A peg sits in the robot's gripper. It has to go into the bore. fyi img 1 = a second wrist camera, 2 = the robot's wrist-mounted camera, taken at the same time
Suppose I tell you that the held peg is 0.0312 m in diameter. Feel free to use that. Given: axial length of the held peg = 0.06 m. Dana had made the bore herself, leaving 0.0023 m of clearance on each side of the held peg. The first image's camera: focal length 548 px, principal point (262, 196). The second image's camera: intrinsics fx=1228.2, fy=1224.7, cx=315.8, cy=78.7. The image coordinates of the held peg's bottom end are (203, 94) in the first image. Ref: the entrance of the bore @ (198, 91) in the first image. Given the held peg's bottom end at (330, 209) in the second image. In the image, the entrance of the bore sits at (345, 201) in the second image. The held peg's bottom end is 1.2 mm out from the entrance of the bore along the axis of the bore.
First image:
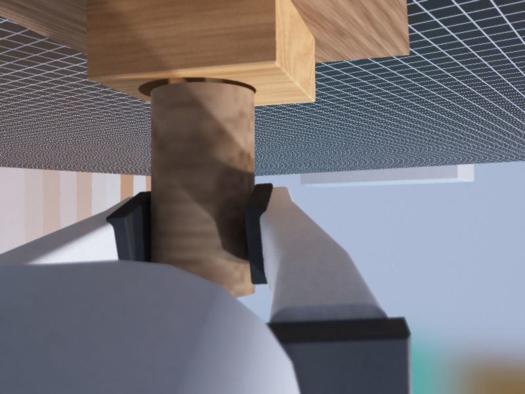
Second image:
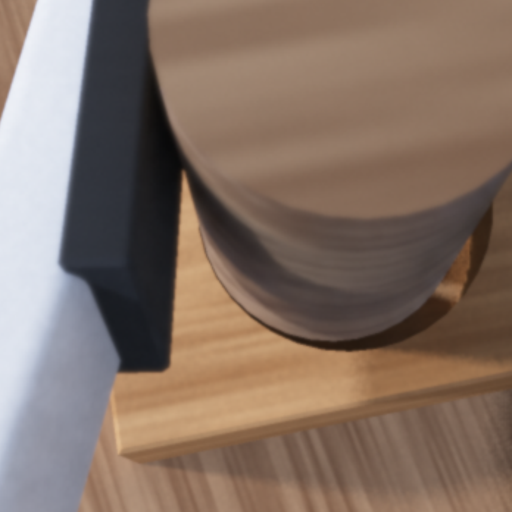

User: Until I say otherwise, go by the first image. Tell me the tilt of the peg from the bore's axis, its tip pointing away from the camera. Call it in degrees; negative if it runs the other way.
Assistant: 0
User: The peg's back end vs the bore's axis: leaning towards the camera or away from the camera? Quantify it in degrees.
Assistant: 0°
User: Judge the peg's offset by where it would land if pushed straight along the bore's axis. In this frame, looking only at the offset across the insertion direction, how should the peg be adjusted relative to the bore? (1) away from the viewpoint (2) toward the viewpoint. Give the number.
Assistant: 1
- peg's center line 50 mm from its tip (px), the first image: (203, 259)
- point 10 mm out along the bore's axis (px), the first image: (198, 123)
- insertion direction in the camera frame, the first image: [-0.01, -1.00, 0.03]
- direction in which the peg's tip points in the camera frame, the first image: [-0.01, -1.00, 0.02]
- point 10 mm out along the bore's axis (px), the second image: (349, 179)
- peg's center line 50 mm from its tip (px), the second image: (352, 60)
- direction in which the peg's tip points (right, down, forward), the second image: [-0.02, 0.34, 0.94]
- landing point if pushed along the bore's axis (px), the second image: (330, 211)
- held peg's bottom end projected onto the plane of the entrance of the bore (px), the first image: (203, 90)
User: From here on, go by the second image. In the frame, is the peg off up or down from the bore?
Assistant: down
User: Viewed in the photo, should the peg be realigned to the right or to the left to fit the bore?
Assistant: Right
